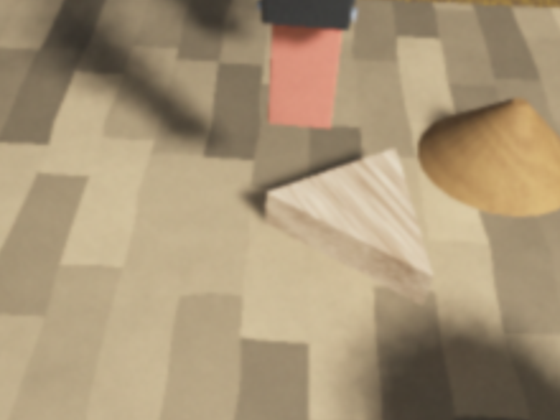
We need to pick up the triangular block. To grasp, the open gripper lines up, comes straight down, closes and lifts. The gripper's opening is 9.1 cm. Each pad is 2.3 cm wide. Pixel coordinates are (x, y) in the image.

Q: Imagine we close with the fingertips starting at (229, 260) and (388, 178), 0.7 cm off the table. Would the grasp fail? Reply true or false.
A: true
